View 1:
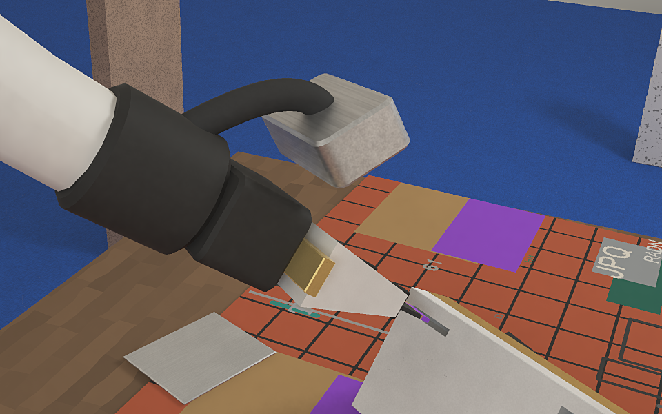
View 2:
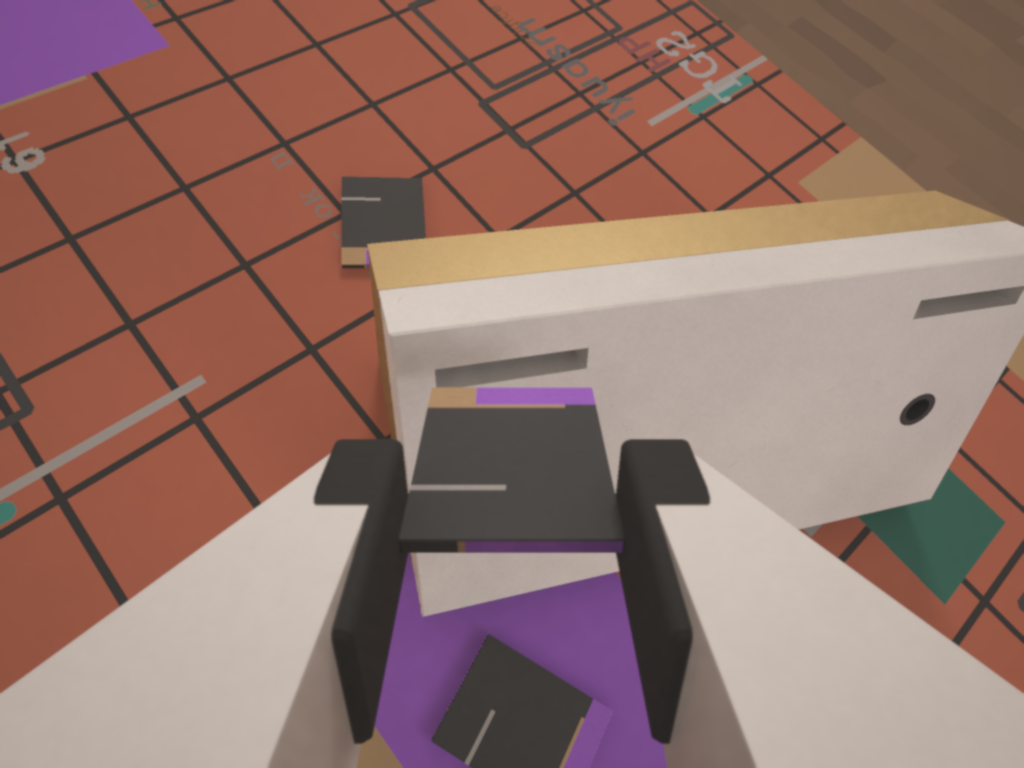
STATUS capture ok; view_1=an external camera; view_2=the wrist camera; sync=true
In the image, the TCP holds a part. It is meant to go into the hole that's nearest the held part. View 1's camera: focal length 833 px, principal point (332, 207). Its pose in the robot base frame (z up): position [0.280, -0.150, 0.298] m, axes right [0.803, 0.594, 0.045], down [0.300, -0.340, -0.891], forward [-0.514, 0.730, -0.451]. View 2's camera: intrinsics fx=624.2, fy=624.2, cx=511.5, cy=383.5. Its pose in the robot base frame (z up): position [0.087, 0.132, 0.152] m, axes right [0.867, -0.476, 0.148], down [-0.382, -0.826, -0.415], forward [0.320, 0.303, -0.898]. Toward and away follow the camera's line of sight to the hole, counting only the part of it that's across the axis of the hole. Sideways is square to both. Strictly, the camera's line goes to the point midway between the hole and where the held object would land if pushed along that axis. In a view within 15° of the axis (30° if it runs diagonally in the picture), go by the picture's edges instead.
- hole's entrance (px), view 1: (429, 320)
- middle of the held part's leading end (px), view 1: (416, 311)
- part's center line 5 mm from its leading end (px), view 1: (409, 307)
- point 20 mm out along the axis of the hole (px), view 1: (405, 314)
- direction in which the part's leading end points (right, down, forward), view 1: [0.75, 0.42, 0.51]
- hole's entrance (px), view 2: (513, 369)
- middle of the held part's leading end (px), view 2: (512, 392)
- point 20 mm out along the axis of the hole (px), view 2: (552, 446)
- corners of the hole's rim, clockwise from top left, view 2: (434, 369), (588, 347), (586, 368), (436, 391)
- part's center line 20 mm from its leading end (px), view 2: (512, 476)
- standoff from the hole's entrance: 9 mm
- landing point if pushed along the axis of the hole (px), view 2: (496, 360)
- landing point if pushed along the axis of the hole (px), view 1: (427, 314)
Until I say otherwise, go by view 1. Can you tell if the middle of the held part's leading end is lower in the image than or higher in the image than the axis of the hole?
higher
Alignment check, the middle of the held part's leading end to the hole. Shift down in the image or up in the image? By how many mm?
3 mm down
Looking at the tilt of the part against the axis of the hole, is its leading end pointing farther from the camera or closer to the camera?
closer
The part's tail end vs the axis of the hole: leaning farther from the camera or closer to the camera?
farther
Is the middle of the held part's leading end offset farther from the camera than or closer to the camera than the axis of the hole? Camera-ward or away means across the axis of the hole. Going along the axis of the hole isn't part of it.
farther
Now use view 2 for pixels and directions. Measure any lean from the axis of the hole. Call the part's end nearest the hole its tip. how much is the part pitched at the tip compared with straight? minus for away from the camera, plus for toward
-11°
